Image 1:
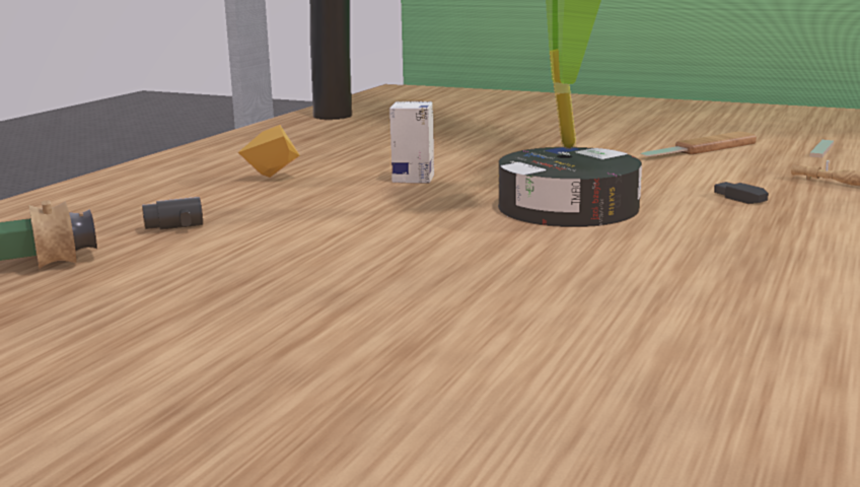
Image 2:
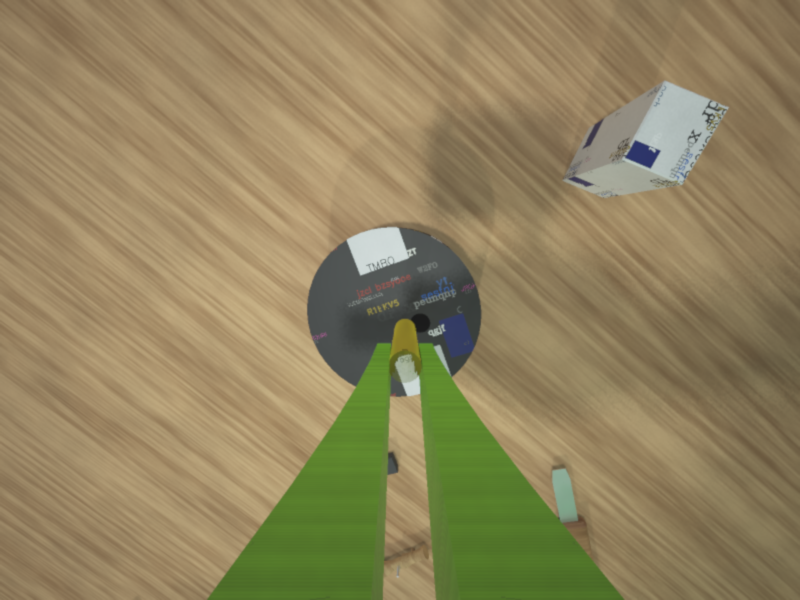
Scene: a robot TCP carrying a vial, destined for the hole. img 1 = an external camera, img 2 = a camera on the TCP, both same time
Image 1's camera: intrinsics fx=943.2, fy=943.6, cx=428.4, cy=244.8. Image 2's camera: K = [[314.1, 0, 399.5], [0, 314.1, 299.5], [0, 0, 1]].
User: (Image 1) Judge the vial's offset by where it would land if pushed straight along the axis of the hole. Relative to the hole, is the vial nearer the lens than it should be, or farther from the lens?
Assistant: Nearer

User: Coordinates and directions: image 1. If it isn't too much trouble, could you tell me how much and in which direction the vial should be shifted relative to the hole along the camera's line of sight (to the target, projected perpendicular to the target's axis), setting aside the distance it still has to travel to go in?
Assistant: 6.8 mm away from the camera

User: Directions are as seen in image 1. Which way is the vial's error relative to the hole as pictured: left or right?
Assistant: Right

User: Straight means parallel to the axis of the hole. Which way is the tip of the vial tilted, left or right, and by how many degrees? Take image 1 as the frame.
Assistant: Right, 8 degrees

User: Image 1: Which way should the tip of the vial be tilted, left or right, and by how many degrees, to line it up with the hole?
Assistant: Left, 8 degrees

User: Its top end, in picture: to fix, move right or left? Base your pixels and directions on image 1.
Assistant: right
